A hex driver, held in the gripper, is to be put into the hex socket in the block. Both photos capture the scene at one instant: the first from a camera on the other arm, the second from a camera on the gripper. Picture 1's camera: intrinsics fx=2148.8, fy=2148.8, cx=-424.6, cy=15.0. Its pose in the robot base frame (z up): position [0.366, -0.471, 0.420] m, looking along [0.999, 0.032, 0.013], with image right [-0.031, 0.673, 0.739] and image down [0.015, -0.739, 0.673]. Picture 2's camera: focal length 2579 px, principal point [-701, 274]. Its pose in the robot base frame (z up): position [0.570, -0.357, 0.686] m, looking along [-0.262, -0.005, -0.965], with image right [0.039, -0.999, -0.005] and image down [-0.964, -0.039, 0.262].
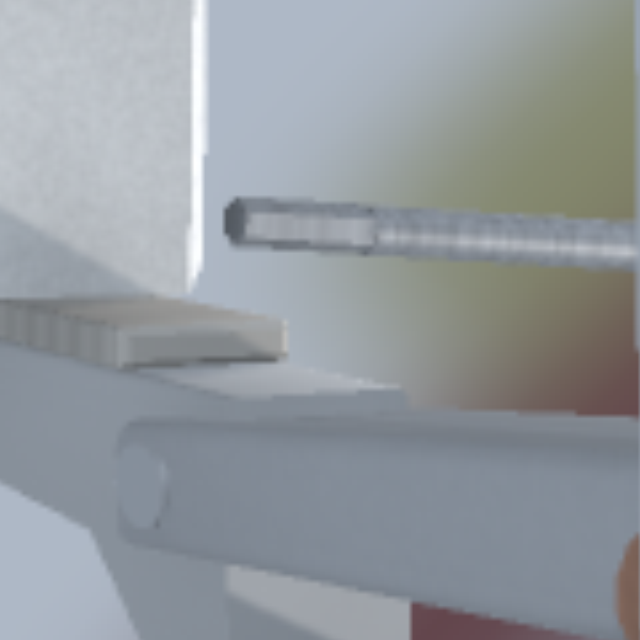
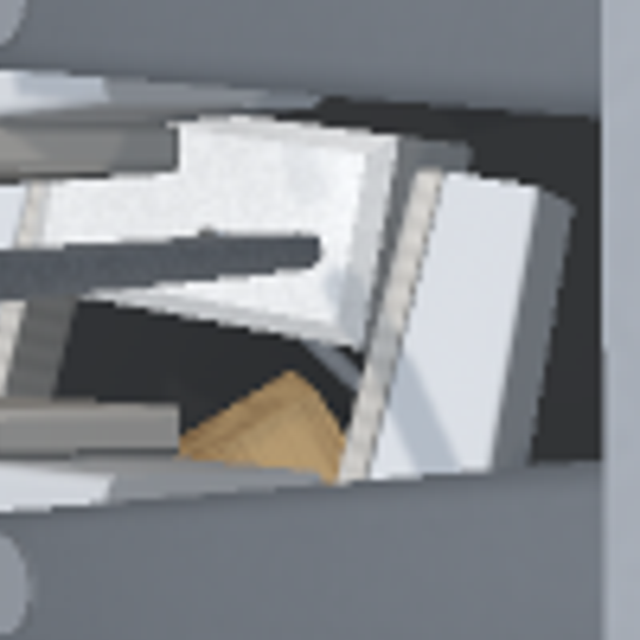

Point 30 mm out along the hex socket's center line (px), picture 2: [69, 245]
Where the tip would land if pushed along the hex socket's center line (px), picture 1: [158, 222]
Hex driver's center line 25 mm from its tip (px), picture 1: [551, 241]
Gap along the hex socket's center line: 5.6 mm
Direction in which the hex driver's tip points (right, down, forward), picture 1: [-0.98, -0.07, -0.18]
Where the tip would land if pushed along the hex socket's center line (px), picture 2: [327, 251]
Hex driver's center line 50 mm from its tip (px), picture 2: [99, 267]
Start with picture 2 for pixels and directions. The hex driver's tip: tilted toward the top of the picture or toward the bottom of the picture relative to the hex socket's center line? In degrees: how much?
Up, 2 degrees
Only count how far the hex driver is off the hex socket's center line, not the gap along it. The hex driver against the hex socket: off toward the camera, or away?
toward the camera
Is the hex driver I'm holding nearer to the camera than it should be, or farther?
It's nearer than it should be.
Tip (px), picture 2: [304, 250]
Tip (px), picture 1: [232, 221]
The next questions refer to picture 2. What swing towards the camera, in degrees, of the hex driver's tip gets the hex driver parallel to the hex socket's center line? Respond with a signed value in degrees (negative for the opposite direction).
4
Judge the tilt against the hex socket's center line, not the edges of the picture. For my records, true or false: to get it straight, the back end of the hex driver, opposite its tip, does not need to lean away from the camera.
False
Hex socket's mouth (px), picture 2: [210, 249]
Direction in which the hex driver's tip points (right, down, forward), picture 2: [0.61, -0.03, 0.79]
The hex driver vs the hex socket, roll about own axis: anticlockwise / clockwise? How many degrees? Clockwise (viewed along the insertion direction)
Unclear from this view: somewhere between 19 degrees clockwise and 19 degrees anticlockwise. I'd look again from closer, or from another side.
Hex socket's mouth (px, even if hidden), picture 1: [171, 73]
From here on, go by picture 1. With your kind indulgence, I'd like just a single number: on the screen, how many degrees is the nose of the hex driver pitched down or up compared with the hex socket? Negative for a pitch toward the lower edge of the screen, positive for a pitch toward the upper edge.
+4°
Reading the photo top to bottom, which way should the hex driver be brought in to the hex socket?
Toward the top
